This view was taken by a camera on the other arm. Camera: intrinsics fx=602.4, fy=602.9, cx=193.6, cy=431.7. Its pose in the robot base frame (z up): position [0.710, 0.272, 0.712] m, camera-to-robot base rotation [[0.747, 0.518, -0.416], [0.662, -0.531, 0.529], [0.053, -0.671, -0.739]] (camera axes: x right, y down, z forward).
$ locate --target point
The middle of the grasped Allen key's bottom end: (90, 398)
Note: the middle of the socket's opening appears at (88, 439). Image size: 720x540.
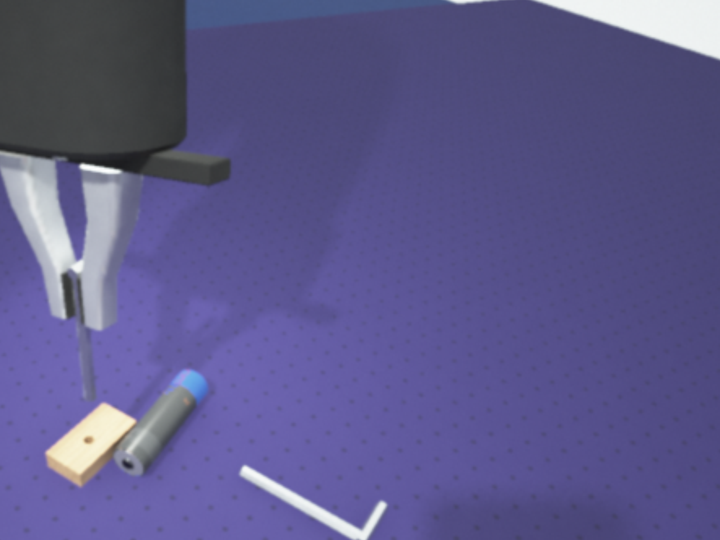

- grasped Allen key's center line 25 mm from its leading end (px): (86, 354)
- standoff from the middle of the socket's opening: 29 mm
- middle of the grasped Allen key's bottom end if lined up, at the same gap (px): (83, 396)
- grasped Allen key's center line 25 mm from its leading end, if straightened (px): (85, 356)
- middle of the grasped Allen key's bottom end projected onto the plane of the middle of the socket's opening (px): (94, 441)

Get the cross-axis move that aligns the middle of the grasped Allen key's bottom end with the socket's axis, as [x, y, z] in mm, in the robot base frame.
[-3.0, -1.2, 0.0]

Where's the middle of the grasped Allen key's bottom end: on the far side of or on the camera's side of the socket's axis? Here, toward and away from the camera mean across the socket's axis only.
camera's side

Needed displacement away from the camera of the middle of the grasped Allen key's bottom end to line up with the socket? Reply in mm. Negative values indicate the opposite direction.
2

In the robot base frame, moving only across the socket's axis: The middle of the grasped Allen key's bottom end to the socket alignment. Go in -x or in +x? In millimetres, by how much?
3 mm -x

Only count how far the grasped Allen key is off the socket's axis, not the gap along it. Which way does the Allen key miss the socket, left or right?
right

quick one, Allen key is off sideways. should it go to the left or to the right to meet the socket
to the left

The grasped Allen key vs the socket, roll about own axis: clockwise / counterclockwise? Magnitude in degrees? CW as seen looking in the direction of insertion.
Can't tell exactly from this view: probably between 9° clockwise and 35° counterclockwise. A closer look or another angle would help.

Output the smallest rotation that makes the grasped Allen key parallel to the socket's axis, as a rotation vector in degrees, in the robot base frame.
[2, 2, 0]

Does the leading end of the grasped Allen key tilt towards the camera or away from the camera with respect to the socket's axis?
towards

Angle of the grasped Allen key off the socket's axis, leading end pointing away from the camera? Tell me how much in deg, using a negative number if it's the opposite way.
-2
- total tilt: 2°
